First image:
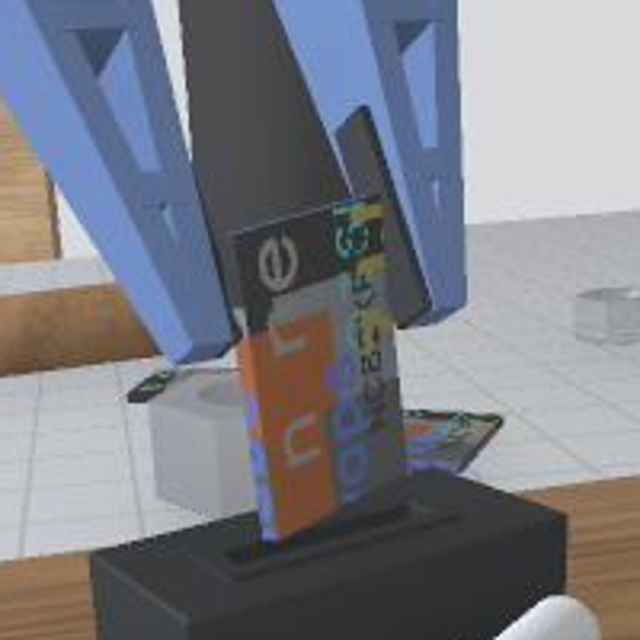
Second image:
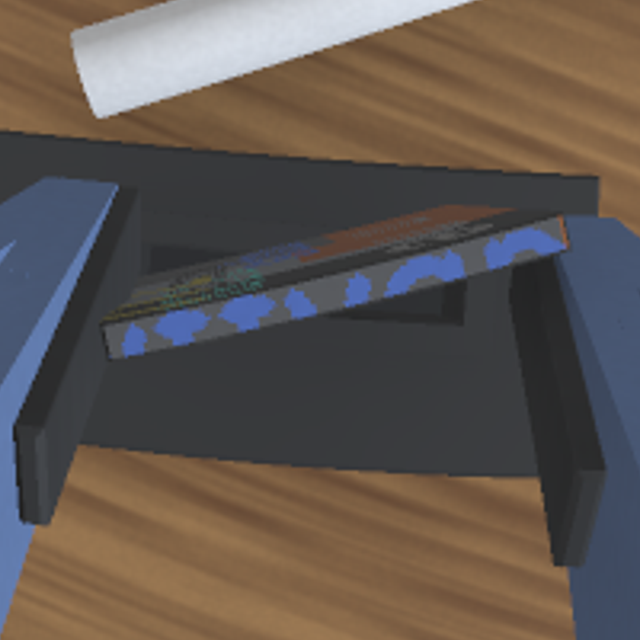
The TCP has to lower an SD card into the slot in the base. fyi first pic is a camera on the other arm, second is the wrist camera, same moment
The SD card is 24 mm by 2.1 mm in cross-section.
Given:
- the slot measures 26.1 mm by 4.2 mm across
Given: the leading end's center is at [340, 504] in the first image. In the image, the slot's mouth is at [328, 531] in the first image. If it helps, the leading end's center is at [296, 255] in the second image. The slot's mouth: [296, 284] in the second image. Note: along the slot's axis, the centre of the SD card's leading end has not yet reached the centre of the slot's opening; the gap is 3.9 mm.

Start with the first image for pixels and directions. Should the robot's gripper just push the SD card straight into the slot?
Not yet. Tilt the SD card's tail end 5° to the right, pivoting on its leading end. Roll it 18° clockwise, as seen from its tail end. Shift the SD card 1.4 mm to the left and 1.8 mm away from the viewer. Then guide it straight in.
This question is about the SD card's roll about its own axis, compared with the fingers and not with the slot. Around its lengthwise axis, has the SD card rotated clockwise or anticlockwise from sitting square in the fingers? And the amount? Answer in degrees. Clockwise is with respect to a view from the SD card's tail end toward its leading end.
anticlockwise, 18°
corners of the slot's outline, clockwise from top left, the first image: [221, 552], [408, 502], [430, 511], [240, 563]
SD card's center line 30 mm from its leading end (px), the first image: [305, 233]
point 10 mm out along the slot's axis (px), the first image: [325, 447]
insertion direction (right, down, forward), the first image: [0.07, 0.93, 0.35]
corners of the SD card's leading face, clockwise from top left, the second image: [137, 277], [447, 204], [453, 231], [143, 304]
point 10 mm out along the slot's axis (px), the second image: [295, 288]
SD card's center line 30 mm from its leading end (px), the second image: [336, 287]
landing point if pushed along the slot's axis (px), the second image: [296, 255]
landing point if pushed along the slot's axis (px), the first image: [341, 536]
